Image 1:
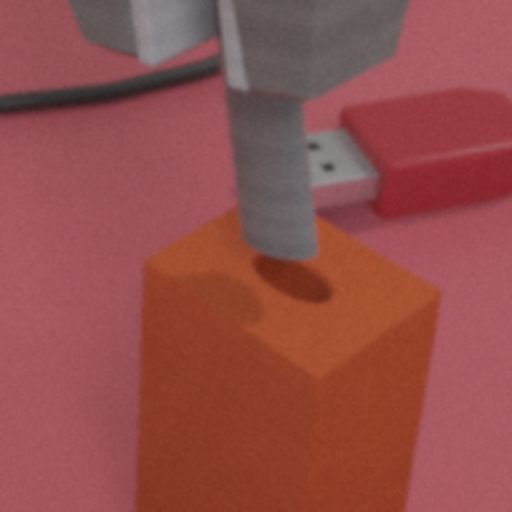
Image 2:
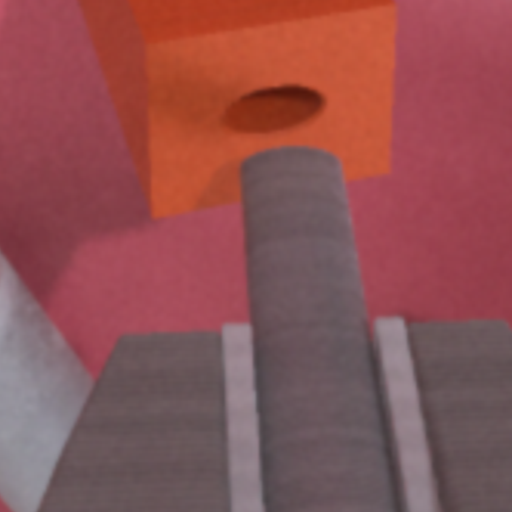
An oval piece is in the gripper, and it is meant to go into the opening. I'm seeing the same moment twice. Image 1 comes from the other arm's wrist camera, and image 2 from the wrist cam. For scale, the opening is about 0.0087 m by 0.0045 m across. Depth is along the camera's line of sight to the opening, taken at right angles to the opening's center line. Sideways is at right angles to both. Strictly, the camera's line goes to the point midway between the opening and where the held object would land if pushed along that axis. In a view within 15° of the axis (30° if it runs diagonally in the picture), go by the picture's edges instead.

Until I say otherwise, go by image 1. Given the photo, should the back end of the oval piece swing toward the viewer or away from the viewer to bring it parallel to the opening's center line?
toward
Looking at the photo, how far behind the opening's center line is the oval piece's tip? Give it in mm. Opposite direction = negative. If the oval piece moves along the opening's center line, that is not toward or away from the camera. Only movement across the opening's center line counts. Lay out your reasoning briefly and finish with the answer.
Image 1: tip at x=279, y=243, opening at x=291, y=275
Image 2: tip at x=290, y=167, opening at x=274, y=112
Let g be the gap along the axis, d the offset away from image 1's camera, and s the offset to the right in image 1
s ≈ -1.3 mm
In image 1 it looks 2.7 mm out along the axis: 0.78 g + 0.63 d = 2.7
In image 2 it looks 4.5 mm out along the axis: 0.63 g - 0.75 d - 0.21 s = 4.5
Solving: g = 4.8 mm, d = -1.6 mm
Final answer: -1.6
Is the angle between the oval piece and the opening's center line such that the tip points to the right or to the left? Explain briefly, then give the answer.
Tip at x=279, y=243
10 mm back along its center line: x=268, y=142
If it were straight, that would be at x=288, y=151
The difference has a component of 21.1 px to the left
At about 11.72 px/mm, that's 21.1 / 11.72 = 1.8 mm
Its back end leans asin(1.8 / 10) = 10° that way, so its tip points to the right
Final answer: right
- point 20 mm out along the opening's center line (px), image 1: x=310, y=91
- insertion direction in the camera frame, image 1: [-0.02, 0.84, 0.55]
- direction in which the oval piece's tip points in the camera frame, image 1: [0.14, 0.91, 0.39]
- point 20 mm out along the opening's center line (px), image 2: x=357, y=274
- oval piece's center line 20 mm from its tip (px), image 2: x=312, y=353
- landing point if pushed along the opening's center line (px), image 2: x=273, y=133
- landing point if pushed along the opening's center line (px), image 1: x=275, y=284
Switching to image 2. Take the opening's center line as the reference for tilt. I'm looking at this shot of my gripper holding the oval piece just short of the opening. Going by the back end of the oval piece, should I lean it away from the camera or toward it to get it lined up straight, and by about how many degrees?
Away from the camera, 5°
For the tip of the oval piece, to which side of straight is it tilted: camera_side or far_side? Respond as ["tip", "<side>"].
["tip", "far_side"]
